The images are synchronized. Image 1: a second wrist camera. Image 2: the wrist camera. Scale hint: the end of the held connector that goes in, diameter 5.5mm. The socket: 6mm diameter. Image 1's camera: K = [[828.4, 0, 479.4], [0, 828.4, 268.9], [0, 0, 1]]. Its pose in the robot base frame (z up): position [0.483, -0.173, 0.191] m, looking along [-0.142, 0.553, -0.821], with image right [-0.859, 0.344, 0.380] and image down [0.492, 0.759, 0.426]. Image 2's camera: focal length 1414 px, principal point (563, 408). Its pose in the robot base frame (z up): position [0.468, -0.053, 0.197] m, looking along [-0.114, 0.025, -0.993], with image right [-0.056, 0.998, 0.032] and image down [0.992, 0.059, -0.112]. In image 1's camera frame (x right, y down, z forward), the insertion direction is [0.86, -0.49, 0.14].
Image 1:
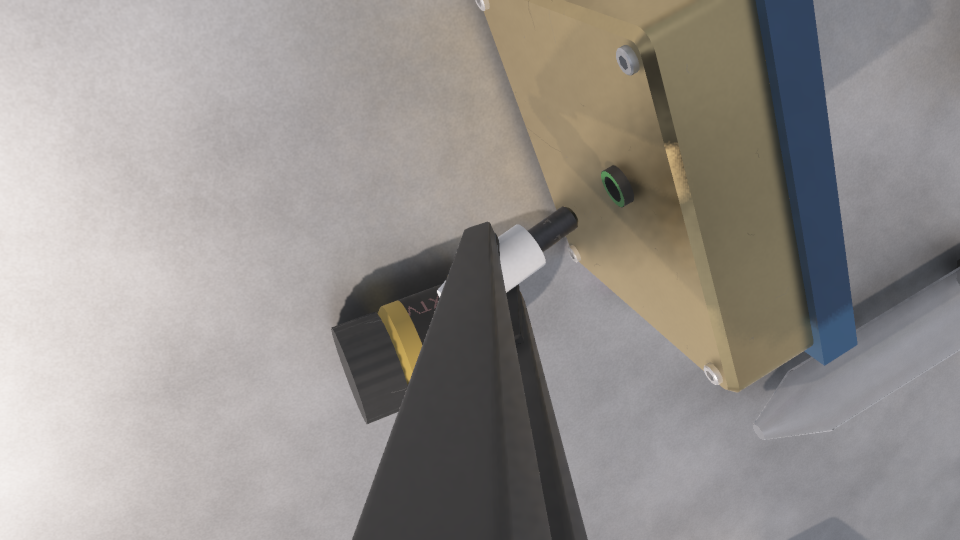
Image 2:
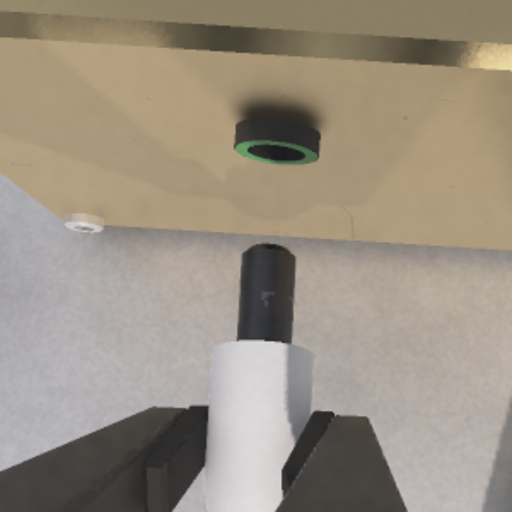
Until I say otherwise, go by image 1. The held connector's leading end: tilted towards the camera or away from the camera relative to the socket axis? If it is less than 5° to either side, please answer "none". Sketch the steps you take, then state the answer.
Leading end at (572, 215)
10 mm back along its center line: (534, 242)
If it were straight, that would be at (531, 238)
The difference has a component of 0.6 px towards the camera
At about 1.05 px/mm, that's 0.6 / 1.05 = 0.6 mm
Its back end leans asin(0.6 / 10) = 3° that way, so its leading end points away from the camera
So: none

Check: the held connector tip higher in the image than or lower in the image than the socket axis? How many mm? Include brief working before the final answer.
Leading end at (572, 215), socket at (612, 189)
Gap along the axis ≈ 10.4 mm
Pushed straight in, it lands at (614, 191)
Its miss has a component of 2.6 px down in the image
Scale that way ≈ 4.8 px/mm
Offset = 2.6 / 4.8 = 0.5 mm
So: Lower, 0.5 mm

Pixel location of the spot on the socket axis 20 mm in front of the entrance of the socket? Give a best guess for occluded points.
(531, 235)

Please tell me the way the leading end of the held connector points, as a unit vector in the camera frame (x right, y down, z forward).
[0.80, -0.56, 0.20]

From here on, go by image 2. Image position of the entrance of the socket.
(276, 152)

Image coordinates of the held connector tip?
(269, 249)

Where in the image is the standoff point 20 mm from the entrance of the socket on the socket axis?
(261, 342)

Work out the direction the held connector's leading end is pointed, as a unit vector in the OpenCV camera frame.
[0.01, -0.98, 0.21]

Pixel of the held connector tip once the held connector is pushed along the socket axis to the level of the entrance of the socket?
(277, 151)

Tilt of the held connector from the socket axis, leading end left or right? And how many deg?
Left, 1°
